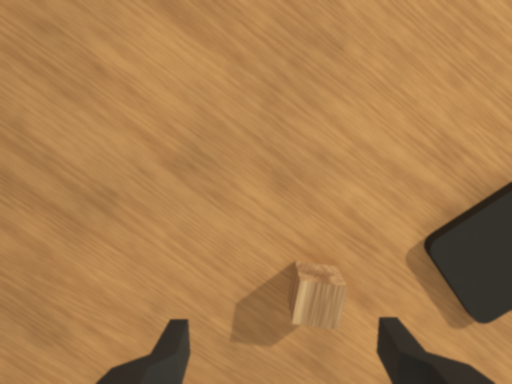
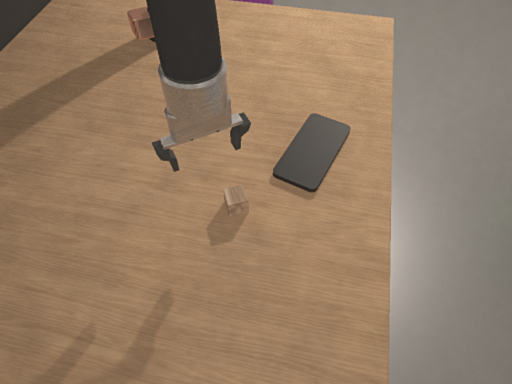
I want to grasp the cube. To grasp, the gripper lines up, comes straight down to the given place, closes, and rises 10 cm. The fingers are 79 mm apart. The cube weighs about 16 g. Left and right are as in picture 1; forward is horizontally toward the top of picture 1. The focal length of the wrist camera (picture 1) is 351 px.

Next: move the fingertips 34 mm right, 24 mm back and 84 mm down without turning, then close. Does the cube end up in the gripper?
Yes.

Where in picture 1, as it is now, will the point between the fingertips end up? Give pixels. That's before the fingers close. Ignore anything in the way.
(325, 289)

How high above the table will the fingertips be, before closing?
16 mm
